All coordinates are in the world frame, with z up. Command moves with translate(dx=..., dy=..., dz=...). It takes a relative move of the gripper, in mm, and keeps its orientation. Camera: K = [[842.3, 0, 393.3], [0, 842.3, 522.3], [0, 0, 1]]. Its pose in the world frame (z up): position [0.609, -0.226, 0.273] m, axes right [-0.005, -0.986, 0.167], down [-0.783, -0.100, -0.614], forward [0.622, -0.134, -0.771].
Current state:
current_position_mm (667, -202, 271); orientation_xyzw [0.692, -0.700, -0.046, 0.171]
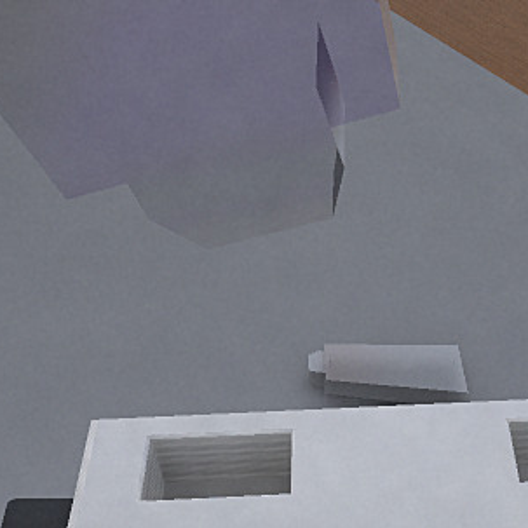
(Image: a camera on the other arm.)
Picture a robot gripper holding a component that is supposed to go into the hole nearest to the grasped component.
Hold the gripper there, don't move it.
translate(dx=0, dy=0, dz=0)
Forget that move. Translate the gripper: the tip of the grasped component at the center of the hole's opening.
translate(dx=0, dy=4, dz=-30)
